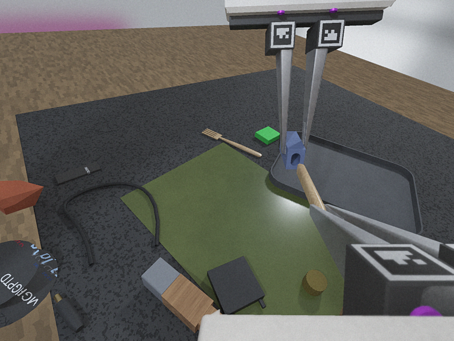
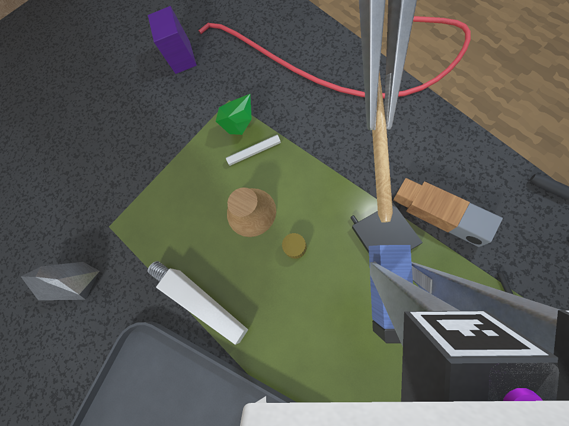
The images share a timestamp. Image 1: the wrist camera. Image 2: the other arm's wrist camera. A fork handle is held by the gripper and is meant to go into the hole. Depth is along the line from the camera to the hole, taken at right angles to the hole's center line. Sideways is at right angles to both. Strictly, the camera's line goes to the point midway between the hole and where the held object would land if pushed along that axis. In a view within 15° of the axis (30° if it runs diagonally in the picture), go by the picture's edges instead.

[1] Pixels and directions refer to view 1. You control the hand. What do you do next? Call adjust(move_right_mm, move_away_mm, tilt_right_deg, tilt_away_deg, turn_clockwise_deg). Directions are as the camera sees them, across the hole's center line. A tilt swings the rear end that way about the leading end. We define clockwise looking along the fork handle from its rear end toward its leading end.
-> adjust(-0.5, -0.1, -1, 0, 0)
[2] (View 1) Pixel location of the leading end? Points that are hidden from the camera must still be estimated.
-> (299, 167)
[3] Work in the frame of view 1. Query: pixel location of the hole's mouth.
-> (295, 159)
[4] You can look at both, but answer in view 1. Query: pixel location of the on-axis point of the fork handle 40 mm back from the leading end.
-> (314, 200)
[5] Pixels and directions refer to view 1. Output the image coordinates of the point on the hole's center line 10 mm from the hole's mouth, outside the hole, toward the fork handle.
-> (298, 166)
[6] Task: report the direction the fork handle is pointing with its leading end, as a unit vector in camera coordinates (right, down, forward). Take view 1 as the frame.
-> [0.02, -0.53, 0.85]
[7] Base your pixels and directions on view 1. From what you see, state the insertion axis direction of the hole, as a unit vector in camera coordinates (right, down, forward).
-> [0.04, -0.54, 0.84]
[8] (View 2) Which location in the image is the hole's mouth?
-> (388, 245)
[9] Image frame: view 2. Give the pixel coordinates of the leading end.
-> (385, 221)
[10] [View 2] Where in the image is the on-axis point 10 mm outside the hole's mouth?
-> (386, 224)
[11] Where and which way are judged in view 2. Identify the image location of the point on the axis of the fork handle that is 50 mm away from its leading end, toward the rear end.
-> (378, 123)
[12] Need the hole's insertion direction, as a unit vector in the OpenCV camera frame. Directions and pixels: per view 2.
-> [0.01, 0.99, -0.13]
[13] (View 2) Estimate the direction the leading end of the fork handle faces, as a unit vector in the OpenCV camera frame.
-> [0.03, 0.99, -0.12]
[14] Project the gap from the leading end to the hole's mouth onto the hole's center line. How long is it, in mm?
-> 11.4 mm
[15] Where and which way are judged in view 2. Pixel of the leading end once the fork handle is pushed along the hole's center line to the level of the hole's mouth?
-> (387, 245)
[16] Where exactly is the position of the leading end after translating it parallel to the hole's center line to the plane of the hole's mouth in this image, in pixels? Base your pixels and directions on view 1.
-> (296, 159)
